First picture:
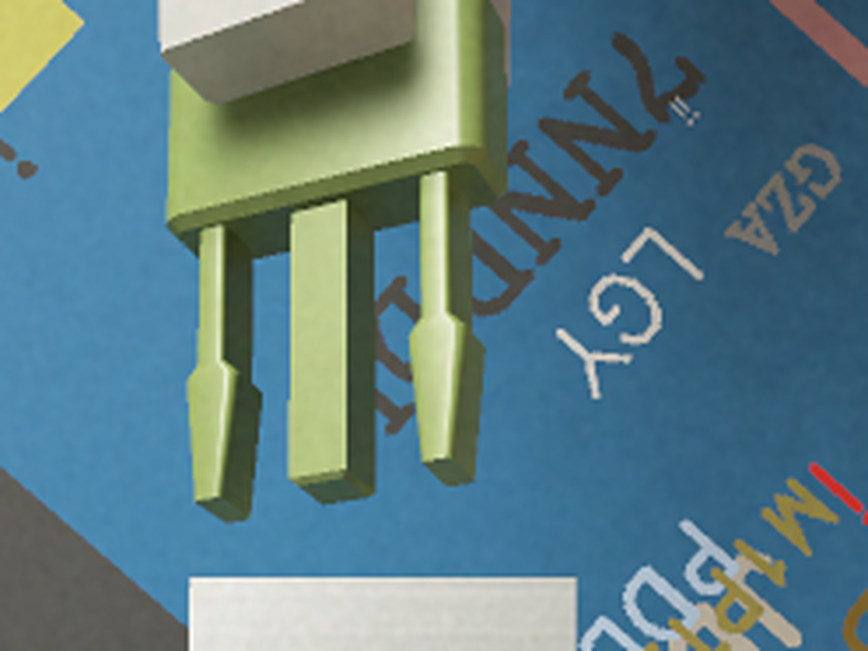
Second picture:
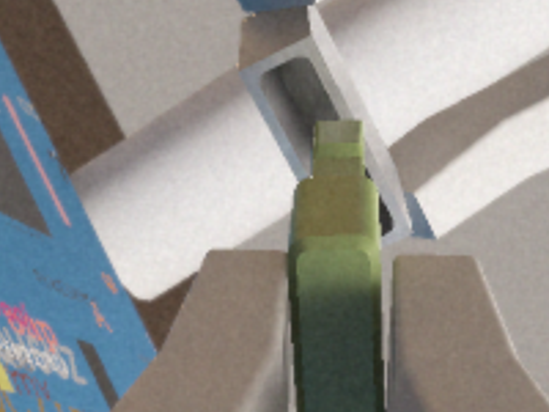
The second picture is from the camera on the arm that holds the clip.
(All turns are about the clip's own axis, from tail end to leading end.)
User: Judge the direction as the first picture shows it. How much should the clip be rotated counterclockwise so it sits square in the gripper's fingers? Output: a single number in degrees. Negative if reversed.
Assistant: 4
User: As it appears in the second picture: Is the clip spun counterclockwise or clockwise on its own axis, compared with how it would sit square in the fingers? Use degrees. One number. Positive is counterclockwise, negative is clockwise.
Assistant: 4
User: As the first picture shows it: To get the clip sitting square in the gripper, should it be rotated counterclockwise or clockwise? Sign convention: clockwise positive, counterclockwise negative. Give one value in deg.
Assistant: -4
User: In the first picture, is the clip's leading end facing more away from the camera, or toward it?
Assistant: Toward
